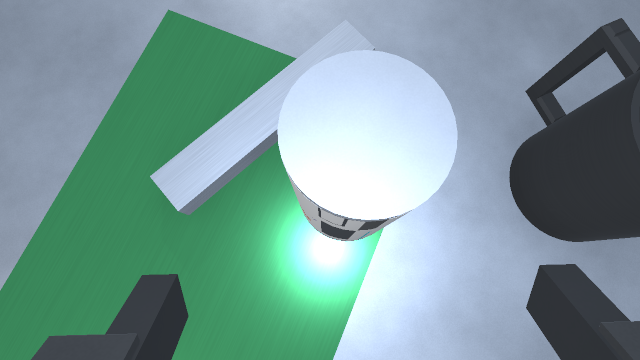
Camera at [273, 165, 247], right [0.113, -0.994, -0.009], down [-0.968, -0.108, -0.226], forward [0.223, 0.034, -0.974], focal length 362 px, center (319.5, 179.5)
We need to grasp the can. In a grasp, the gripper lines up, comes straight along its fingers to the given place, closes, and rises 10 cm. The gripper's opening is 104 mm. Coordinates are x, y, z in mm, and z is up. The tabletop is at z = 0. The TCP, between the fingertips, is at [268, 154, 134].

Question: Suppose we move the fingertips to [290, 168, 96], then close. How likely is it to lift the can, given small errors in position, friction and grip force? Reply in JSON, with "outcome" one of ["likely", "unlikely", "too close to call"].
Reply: {"outcome": "unlikely"}
